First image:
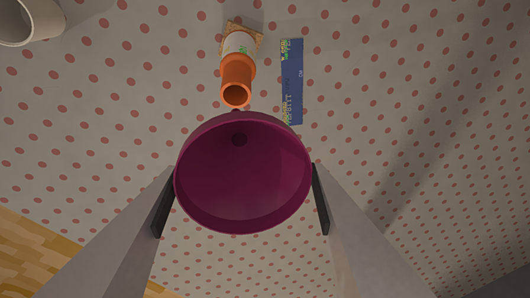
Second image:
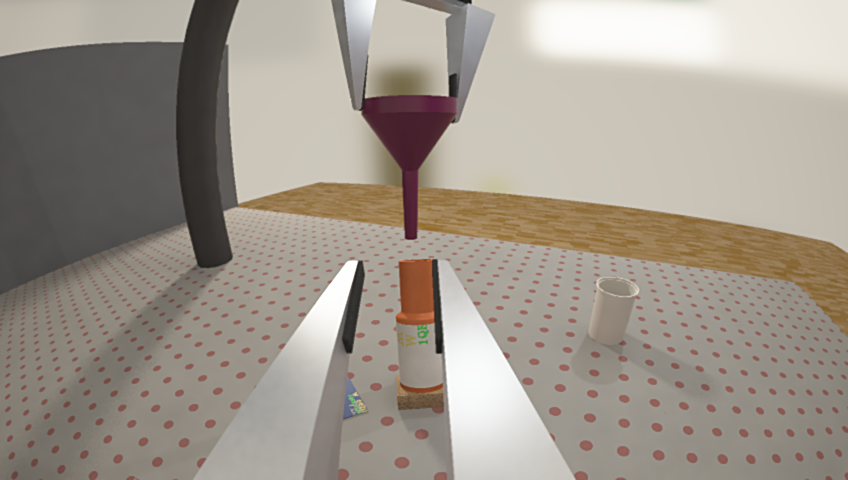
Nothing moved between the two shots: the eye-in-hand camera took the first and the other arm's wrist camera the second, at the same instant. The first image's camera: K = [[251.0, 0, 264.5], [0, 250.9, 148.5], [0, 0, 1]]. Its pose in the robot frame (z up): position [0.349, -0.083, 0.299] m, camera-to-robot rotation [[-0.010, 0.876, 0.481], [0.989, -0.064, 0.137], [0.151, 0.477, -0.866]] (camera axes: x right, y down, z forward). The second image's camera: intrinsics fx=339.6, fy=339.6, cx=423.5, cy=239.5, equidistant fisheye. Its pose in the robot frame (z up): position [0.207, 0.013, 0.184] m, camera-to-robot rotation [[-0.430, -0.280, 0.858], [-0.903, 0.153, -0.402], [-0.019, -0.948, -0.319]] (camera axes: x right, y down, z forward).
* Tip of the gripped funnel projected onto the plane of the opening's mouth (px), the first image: (236, 102)

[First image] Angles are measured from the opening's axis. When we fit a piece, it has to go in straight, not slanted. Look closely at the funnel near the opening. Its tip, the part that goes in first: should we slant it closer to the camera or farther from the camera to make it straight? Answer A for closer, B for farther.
A

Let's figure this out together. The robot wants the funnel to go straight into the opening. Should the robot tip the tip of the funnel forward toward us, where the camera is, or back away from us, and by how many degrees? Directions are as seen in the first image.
Forward toward us, 20 degrees.
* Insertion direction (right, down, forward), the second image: [0.05, 1.00, -0.01]
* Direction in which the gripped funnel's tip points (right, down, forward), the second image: [0.00, 0.94, 0.34]

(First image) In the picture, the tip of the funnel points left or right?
left

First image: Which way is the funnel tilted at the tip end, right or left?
Left
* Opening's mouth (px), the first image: (235, 95)
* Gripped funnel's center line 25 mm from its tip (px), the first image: (237, 125)
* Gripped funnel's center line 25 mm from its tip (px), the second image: (410, 204)
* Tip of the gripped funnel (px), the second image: (411, 237)
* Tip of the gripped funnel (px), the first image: (235, 113)
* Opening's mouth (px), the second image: (416, 260)

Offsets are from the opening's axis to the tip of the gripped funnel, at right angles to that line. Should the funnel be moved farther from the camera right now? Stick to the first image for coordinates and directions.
No

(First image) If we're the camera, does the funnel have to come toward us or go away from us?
toward us

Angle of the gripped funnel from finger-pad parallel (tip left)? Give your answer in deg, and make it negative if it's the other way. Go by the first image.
8
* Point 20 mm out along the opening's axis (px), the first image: (234, 110)
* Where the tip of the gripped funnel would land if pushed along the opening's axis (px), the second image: (412, 259)

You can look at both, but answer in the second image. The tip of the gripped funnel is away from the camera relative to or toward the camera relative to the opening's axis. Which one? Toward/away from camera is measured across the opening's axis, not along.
Away

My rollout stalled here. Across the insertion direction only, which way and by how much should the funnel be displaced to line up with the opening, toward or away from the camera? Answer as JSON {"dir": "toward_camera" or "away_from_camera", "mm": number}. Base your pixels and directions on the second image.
{"dir": "toward_camera", "mm": 5}
